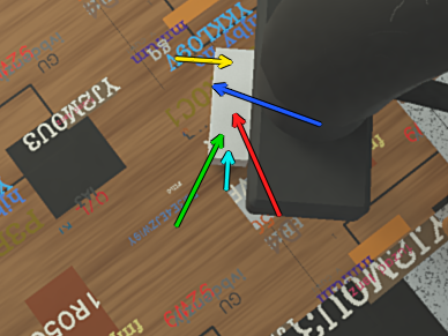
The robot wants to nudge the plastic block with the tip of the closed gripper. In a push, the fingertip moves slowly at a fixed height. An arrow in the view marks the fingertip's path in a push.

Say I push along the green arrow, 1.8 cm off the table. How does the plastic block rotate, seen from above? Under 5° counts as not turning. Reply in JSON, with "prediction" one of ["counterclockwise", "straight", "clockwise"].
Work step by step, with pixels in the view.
The push goes from (176, 225) to (221, 136).
In the view, it goes mostly up.
The center of mass is at (231, 107).
The push's line passes through the center of mass.
Pushing up, through the center of mass, slides it with almost no turn.
Answer: {"prediction": "straight"}
